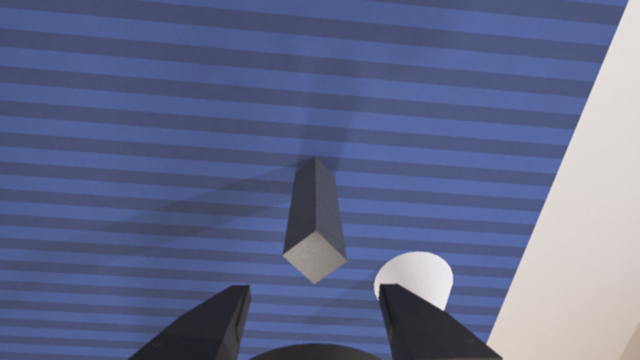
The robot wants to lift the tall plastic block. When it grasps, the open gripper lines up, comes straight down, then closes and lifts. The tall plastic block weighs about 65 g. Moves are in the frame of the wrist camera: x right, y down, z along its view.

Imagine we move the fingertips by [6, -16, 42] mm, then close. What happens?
It's held firmly, and lifts cleanly.

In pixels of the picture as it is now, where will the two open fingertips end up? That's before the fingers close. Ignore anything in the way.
[275, 241] and [375, 240]

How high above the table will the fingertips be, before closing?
92 mm

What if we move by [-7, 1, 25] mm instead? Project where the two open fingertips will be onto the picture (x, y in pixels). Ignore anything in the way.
[247, 277] and [357, 276]

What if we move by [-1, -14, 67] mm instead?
[271, 237] and [359, 237]

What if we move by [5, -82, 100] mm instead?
[284, 145] and [361, 145]

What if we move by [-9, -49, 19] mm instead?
[241, 189] and [355, 188]

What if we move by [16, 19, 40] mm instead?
[291, 300] and [392, 299]

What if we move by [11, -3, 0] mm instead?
[274, 285] and [402, 284]
